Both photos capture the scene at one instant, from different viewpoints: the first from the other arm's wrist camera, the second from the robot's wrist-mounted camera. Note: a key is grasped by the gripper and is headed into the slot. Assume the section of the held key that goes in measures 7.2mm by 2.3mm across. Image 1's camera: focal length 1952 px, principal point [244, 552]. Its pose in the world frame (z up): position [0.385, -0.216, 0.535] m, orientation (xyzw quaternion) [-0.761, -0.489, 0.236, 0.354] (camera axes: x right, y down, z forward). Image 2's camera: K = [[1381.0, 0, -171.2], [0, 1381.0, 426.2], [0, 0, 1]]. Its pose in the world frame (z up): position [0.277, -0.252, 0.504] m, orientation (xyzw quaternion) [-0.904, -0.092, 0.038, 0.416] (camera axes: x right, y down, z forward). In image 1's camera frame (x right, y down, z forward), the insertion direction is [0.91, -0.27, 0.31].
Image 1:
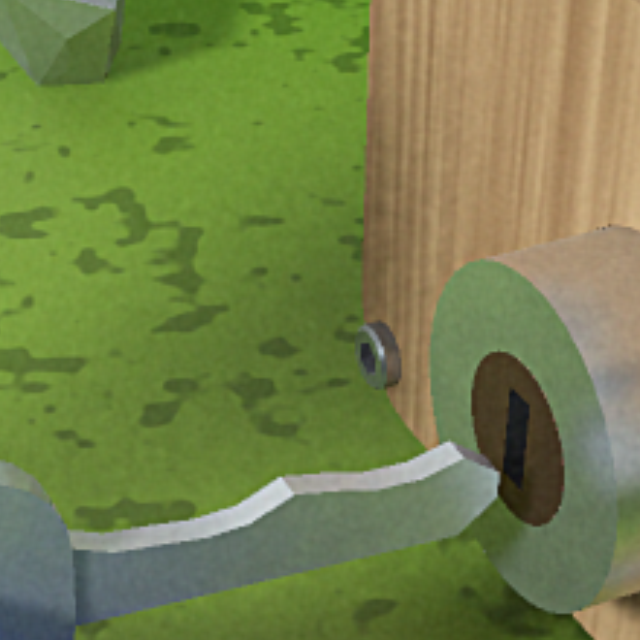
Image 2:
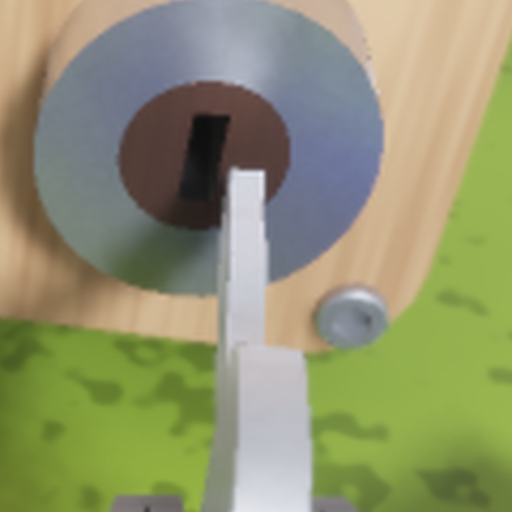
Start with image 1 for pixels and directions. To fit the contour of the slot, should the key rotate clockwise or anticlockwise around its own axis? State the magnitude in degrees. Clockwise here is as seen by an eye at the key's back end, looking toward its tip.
clockwise, 3°
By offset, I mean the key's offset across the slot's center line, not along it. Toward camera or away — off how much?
2.1 mm toward the camera.
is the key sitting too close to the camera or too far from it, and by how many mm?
too close to the camera, 2.1 mm
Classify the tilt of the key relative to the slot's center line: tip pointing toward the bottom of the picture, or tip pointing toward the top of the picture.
down
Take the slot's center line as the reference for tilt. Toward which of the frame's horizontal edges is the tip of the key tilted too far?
Toward the bottom edge
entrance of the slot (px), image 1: [516, 439]
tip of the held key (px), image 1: [490, 476]
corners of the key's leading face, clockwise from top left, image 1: [484, 455], [499, 472], [496, 497], [481, 480]
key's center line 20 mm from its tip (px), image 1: [231, 535]
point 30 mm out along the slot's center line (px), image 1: [136, 549]
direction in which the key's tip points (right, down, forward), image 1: [0.92, -0.21, 0.31]
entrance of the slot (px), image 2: [203, 157]
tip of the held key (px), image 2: [242, 188]
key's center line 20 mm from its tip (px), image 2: [242, 330]
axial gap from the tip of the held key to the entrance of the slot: 3.9 mm
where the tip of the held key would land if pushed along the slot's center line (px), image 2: [240, 163]
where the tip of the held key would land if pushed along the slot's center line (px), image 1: [537, 462]
